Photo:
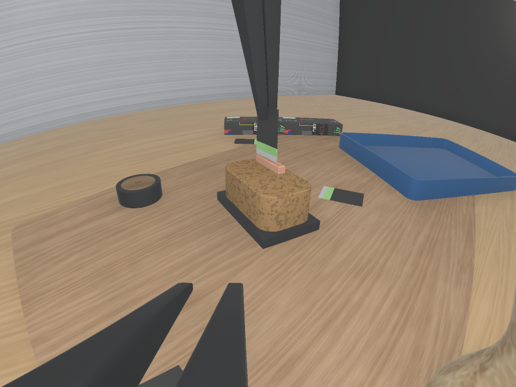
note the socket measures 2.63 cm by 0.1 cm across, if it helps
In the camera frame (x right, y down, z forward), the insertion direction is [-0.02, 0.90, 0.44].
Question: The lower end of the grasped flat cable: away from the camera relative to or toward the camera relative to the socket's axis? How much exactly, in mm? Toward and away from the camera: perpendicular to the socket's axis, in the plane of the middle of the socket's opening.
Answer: Unclear from this view: probably between 2.0 mm away and 12.0 mm away. A closer look or another angle would help.
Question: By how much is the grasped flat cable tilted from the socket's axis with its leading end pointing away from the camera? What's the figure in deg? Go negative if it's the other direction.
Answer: 0
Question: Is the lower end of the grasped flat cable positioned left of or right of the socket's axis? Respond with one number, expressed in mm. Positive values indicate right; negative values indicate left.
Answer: -2.9
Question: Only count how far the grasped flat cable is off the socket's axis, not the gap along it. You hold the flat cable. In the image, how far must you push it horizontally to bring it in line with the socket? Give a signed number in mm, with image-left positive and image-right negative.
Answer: -2.9 mm
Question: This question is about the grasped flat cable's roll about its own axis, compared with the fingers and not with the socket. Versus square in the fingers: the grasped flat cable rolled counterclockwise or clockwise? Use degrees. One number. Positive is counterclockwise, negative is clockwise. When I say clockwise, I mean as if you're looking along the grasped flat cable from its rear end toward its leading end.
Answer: 3
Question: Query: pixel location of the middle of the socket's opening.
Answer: (270, 159)
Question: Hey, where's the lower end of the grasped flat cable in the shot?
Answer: (266, 157)
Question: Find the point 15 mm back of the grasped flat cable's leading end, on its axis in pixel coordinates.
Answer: (266, 137)
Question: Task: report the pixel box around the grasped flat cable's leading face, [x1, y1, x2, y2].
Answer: [256, 153, 276, 162]
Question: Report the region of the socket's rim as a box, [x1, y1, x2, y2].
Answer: [260, 154, 280, 165]
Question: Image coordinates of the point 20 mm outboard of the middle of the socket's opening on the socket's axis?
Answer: (271, 132)
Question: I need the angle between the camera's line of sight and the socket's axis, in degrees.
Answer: 71
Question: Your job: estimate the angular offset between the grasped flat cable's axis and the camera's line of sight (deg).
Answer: 72
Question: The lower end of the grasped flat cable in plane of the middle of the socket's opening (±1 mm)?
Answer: Yes
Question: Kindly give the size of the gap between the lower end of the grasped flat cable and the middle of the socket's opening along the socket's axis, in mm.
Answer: 0.2
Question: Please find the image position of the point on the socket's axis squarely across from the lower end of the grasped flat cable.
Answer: (270, 159)
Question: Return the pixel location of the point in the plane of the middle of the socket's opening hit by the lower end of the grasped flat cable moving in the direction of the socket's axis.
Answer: (266, 157)
